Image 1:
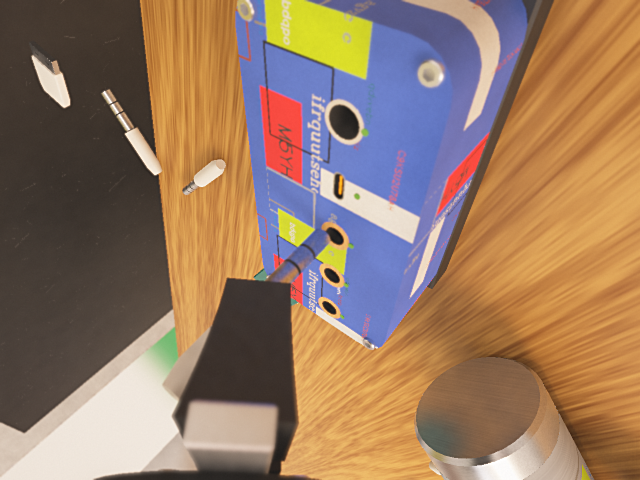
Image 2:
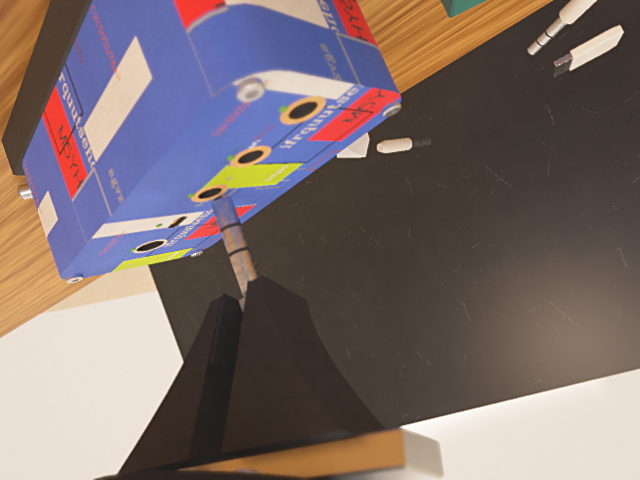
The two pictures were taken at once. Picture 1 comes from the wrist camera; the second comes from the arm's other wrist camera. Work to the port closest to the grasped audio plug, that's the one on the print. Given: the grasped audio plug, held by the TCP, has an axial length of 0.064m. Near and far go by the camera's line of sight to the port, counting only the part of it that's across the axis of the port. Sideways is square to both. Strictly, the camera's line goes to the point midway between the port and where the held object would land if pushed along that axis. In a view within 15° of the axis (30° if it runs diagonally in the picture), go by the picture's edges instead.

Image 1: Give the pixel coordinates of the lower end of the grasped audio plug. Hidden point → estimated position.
[323, 234]

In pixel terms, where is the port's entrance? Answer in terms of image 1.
[335, 236]

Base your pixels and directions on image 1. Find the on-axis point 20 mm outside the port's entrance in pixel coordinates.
[295, 274]

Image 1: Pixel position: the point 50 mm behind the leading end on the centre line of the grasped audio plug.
[213, 349]

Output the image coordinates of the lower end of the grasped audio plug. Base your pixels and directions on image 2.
[220, 198]

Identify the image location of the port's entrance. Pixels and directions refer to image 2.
[209, 193]

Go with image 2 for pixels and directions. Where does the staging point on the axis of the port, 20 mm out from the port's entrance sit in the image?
[235, 257]

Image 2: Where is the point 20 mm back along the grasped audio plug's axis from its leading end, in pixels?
[243, 262]

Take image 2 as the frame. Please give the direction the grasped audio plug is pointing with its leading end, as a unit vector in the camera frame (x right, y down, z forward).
[-0.36, -0.92, 0.15]

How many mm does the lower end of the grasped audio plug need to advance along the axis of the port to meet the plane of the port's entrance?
2 mm

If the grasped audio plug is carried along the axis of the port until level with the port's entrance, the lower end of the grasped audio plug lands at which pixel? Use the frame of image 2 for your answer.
[218, 192]

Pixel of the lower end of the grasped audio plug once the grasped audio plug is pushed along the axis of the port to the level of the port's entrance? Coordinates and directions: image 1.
[327, 231]

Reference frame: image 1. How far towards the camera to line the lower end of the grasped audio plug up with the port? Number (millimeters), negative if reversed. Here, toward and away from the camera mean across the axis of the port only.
1

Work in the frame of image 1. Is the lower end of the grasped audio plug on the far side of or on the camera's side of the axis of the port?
far side

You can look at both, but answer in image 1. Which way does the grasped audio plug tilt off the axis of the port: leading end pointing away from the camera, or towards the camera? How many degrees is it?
away, 1°

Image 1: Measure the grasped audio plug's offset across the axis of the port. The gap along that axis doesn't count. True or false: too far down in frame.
False

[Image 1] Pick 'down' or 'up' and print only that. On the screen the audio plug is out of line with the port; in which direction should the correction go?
down

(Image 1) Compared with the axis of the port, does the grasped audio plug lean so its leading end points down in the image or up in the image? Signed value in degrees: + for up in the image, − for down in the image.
2

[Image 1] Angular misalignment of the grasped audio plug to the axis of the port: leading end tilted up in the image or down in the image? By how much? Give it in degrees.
up, 2°
